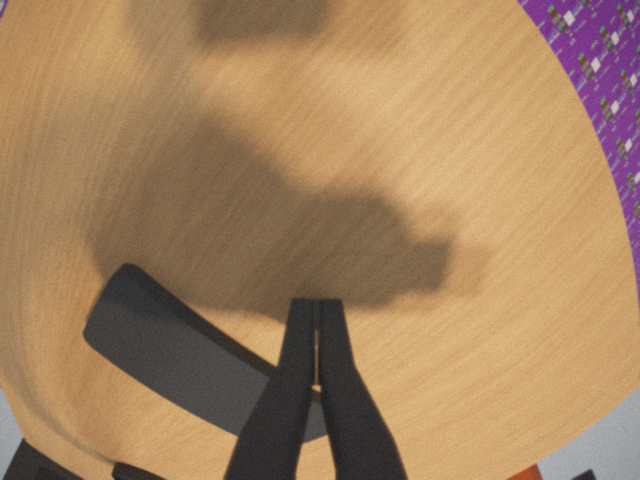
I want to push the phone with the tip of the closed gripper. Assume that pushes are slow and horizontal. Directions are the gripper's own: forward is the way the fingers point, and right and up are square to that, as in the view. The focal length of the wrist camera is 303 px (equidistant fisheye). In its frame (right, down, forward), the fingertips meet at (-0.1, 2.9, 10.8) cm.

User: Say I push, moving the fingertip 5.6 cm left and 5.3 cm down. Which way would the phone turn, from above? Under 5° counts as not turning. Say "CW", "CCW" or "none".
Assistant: none

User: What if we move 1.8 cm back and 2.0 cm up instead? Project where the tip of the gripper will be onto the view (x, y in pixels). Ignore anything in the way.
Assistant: (316, 311)

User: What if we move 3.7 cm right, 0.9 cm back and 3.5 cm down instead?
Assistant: (401, 390)

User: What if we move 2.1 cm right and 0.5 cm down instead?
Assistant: (371, 330)

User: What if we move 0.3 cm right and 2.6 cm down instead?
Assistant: (324, 364)

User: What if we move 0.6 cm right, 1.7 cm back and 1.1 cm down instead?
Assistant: (332, 375)
